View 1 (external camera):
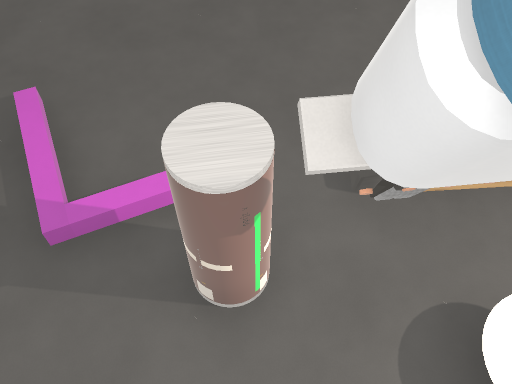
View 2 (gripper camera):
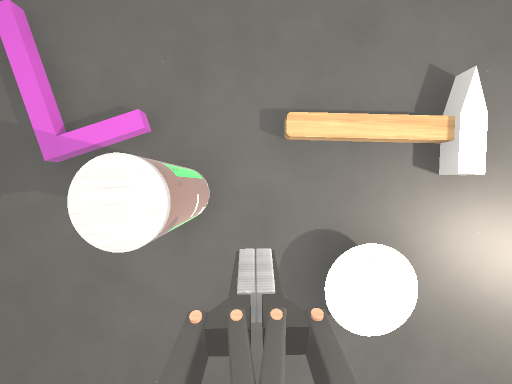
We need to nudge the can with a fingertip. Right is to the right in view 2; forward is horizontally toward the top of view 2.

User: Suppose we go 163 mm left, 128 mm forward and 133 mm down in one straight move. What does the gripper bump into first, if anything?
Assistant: The can
